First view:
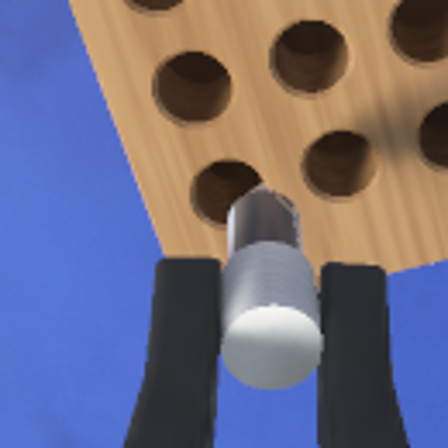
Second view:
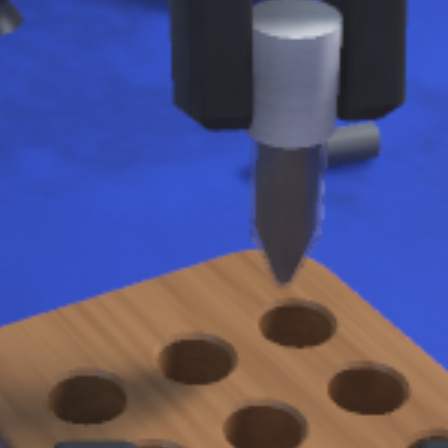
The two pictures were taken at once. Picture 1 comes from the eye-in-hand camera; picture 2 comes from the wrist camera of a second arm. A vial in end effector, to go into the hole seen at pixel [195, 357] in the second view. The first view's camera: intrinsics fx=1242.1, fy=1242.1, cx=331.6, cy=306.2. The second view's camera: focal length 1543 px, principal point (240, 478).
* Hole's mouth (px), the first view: (341, 166)
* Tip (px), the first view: (261, 192)
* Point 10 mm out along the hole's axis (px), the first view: (345, 195)
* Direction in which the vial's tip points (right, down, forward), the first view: [-0.08, -0.54, 0.84]
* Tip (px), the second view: (283, 284)
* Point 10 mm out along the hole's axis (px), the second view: (197, 299)
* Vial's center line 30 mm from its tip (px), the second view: (291, 82)
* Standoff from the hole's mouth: 11.6 mm
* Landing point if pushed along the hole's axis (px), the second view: (277, 351)
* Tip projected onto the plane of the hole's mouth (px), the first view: (261, 158)

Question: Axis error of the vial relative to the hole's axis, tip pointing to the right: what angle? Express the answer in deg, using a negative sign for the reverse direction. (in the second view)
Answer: +2

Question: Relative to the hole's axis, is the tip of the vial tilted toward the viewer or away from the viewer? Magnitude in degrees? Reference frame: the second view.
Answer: Toward, 1°

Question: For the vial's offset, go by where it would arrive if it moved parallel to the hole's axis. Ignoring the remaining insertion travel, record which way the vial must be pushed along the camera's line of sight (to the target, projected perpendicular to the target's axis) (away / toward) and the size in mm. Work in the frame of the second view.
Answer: Toward, 2.8 mm

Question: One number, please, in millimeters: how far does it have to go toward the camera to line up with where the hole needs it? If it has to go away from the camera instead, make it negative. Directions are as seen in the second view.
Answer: +2.8 mm
